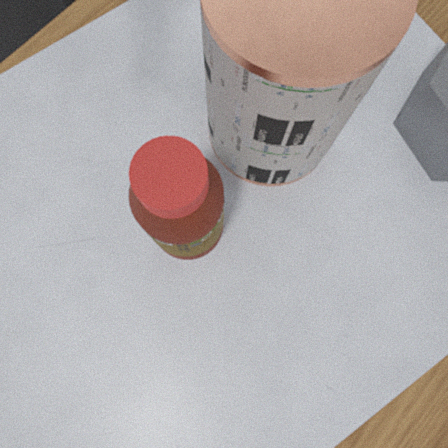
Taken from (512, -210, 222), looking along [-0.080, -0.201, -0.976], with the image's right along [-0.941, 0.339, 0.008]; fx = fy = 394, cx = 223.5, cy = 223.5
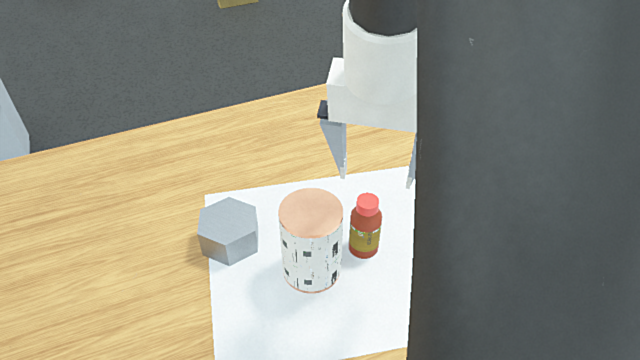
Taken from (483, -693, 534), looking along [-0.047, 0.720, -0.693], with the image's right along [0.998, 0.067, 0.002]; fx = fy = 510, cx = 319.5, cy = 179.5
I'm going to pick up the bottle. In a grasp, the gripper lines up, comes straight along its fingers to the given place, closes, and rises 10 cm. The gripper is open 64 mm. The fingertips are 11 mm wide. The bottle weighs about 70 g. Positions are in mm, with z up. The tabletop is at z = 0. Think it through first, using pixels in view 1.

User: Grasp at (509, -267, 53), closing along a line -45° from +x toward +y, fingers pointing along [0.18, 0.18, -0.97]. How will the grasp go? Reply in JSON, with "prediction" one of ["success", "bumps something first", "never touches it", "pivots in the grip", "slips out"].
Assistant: Open fingertips: (122, 157) and (250, 216)
Their height above the table: 53 mm
Way in: clear.
The fingers overlap it by 36 mm from their tips.
Width at the pads: 39 mm
Once gripped, the pads press on it about 5° from head-on.
Weight: about 70 g
Center of mass: (181, 207)
The pads can hold that.
Answer: {"prediction": "success"}
